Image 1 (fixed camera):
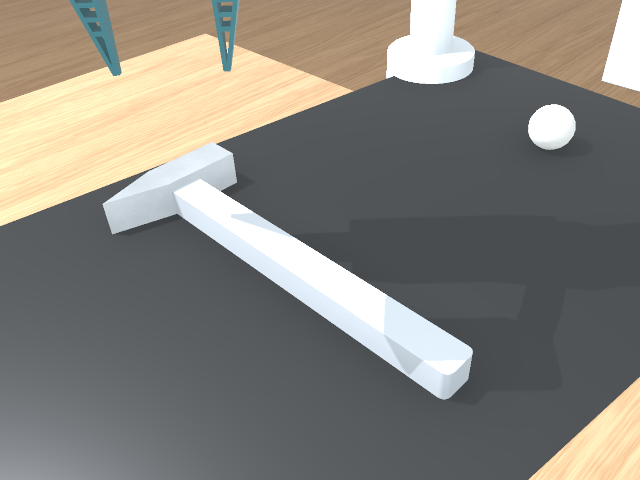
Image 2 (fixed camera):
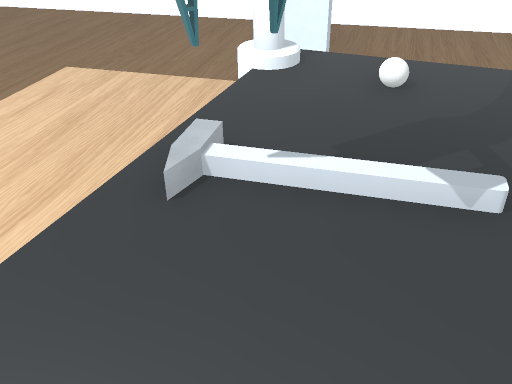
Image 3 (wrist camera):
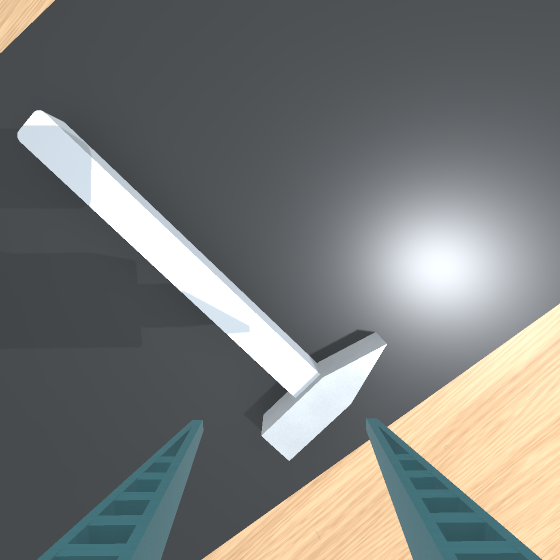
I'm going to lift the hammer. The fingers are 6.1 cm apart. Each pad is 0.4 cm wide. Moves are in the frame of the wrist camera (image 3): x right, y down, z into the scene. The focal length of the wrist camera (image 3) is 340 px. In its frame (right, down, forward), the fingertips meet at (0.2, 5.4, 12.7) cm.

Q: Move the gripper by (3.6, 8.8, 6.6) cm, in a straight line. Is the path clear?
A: Yes

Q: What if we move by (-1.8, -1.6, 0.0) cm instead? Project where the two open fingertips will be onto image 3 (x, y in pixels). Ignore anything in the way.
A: (154, 381) and (317, 380)

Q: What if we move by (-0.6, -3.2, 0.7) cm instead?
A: (192, 335) and (346, 334)

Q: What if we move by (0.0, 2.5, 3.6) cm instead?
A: (219, 445) and (347, 444)

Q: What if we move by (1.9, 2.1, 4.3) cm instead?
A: (261, 430) and (383, 429)

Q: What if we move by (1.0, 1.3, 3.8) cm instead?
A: (241, 417) and (366, 416)

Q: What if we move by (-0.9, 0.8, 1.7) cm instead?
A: (191, 426) and (334, 425)

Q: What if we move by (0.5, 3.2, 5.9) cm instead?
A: (236, 437) and (347, 436)

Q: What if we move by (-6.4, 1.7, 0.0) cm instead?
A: (31, 472) and (193, 470)
